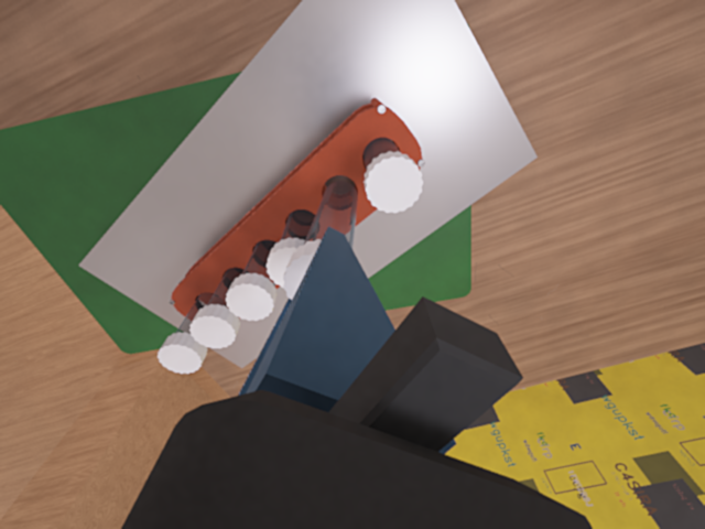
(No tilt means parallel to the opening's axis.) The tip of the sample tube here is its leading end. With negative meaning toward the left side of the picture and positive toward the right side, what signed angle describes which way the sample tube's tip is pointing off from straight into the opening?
+4°

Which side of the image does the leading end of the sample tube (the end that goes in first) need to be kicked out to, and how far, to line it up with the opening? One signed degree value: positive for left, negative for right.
4°
